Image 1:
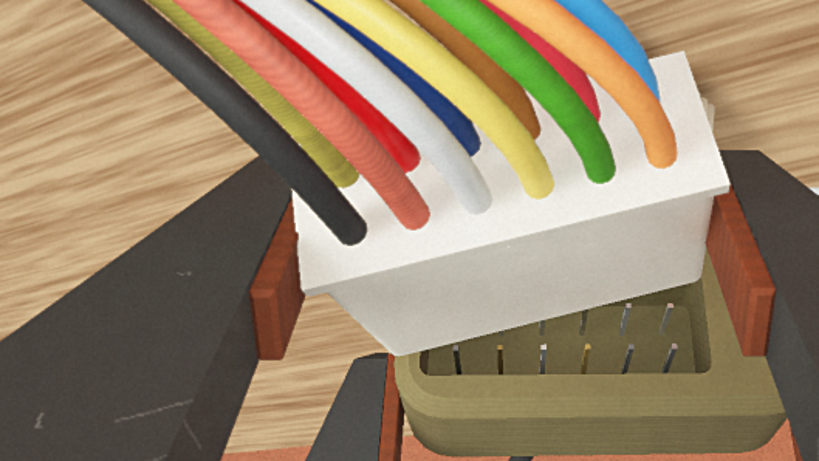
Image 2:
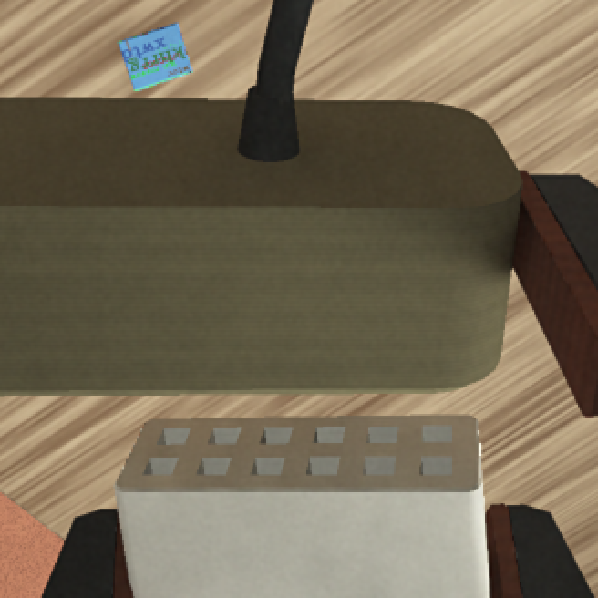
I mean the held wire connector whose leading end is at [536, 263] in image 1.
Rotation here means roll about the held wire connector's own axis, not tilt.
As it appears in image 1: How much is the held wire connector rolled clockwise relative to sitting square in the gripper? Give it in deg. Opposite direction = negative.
-12

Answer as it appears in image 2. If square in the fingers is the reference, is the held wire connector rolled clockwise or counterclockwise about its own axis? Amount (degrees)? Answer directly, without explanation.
clockwise, 12°

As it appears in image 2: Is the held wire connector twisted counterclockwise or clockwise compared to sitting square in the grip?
clockwise

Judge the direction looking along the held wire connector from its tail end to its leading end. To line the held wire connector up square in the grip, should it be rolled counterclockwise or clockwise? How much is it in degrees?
clockwise, 12°
